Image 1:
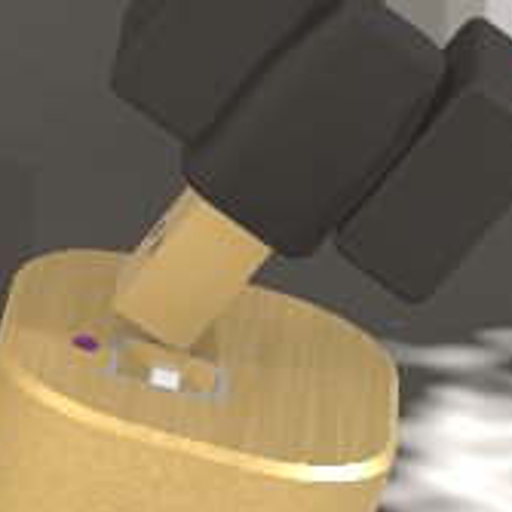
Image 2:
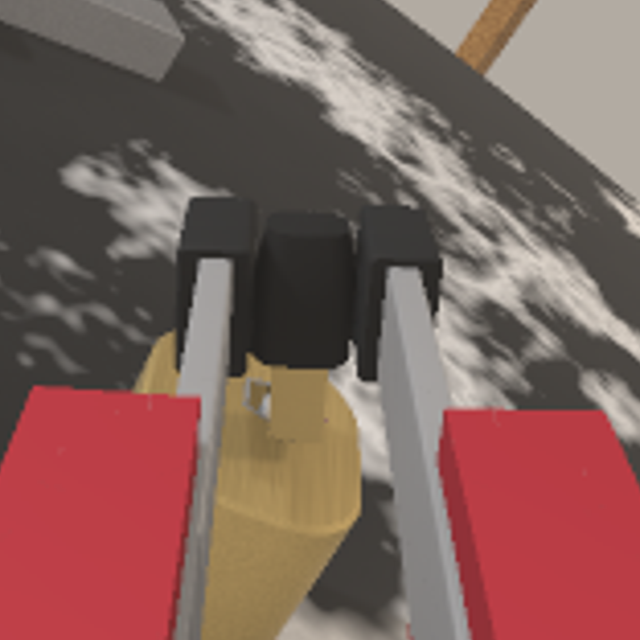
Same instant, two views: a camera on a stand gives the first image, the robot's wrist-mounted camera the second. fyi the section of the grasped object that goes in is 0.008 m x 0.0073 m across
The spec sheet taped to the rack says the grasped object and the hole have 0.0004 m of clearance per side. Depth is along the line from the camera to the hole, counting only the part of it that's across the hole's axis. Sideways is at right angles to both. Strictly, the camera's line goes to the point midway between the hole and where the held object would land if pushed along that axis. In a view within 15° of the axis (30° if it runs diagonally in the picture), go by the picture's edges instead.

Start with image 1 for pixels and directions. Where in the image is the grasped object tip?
(149, 316)

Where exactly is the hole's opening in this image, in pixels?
(168, 368)

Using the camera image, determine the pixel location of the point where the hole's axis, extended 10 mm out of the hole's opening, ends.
(205, 253)

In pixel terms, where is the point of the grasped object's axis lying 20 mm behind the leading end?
(307, 128)

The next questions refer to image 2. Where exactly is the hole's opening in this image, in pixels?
(275, 403)

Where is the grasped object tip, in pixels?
(294, 427)

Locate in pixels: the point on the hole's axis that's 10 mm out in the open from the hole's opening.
(305, 349)

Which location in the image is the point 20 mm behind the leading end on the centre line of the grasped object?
(303, 296)

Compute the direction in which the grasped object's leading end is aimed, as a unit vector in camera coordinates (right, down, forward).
[-0.02, 0.93, 0.37]

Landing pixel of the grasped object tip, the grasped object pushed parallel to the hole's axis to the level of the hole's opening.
(289, 435)

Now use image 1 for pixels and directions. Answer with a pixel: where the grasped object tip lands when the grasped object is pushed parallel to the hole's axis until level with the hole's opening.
(144, 333)

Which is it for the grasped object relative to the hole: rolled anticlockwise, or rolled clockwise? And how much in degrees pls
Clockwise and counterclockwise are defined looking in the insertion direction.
1 deg anticlockwise

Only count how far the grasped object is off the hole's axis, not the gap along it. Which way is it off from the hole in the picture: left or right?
Left

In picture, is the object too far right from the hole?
No

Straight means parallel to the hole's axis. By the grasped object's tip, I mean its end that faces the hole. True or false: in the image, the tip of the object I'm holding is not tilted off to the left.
False

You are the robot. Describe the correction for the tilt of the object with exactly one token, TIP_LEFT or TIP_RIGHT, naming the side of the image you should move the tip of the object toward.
TIP_RIGHT

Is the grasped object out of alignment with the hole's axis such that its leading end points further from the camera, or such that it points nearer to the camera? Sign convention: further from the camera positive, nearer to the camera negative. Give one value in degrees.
+1

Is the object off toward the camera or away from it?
away

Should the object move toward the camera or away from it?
toward

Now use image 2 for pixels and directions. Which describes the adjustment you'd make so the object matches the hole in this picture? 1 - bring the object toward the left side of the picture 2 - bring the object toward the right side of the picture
1
